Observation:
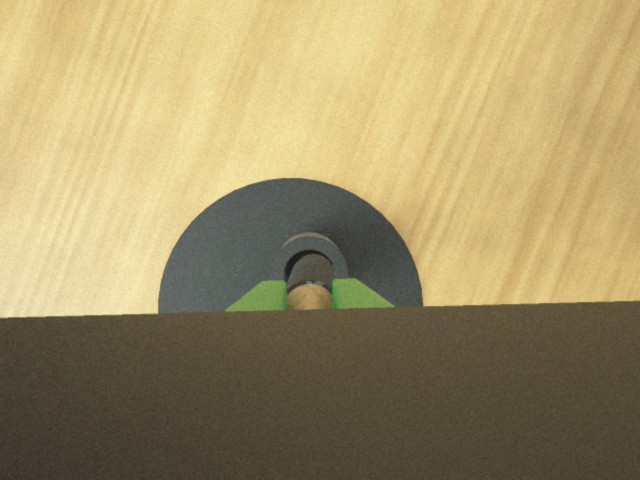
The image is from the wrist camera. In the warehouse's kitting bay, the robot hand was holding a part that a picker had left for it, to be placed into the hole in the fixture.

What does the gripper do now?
Move the part 0.004 m down in the image. Then slide it straight in.
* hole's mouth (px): (309, 275)
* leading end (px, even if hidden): (313, 275)
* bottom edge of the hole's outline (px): (309, 301)
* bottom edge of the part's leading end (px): (313, 293)
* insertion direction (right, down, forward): [-0.02, -0.05, 1.00]
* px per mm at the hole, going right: 2.4
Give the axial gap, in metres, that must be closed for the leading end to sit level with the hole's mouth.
Unclear when looking along the axis: roughly 0.017 to 0.042 m. A look from the side would help.
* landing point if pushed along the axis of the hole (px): (312, 267)
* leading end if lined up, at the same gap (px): (309, 285)
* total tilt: 1.9°
